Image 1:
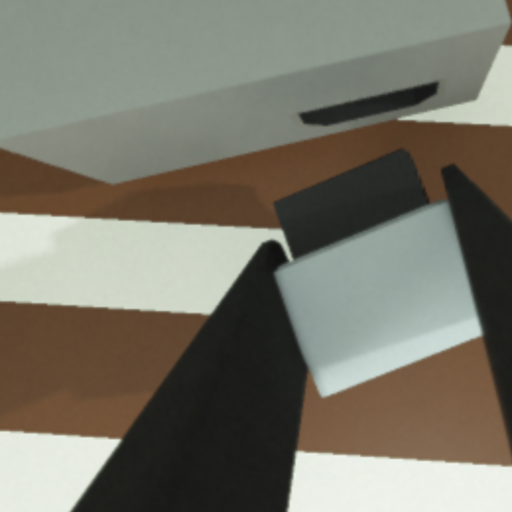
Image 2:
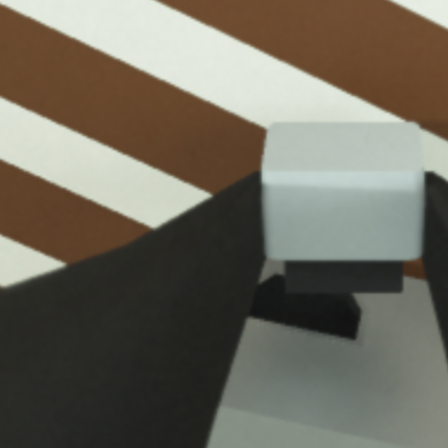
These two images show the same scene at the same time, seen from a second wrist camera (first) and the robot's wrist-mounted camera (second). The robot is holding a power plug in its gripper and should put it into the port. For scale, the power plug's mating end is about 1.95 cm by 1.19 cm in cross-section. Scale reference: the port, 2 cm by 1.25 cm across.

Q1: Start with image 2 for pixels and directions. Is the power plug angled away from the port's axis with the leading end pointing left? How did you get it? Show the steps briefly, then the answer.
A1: Leading end at (344,271)
20 mm back along its center line: (343,175)
If it were straight, that would be at (361,178)
The difference has a component of 18.4 px left
At about 6.24 px/mm, that's 18.4 / 6.24 = 2.9 mm
Its tail end leans asin(2.9 / 20) = 8° that way, so its leading end points right
Answer: no

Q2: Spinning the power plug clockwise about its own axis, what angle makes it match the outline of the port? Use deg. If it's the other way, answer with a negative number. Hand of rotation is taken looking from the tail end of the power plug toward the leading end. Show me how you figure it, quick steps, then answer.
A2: Across its leading end, its midline runs from (287,271) to (400,271)
Matched to the port, that would run from (288,265) to (400,276)
So it's rolled about 9° counterclockwise
Answer: +9
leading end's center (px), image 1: (346,178)
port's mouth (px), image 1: (370,106)
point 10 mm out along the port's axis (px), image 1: (385,173)
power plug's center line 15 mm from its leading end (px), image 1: (385,278)
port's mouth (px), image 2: (306,304)
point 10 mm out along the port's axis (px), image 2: (312,261)
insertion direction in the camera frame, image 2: [-0.15, 0.83, 0.54]
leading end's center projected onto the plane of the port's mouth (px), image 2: (336,310)
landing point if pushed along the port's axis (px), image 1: (332,115)

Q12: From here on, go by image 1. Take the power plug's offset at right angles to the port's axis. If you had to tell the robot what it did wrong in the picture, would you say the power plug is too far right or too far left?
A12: I'd say it's too far left.
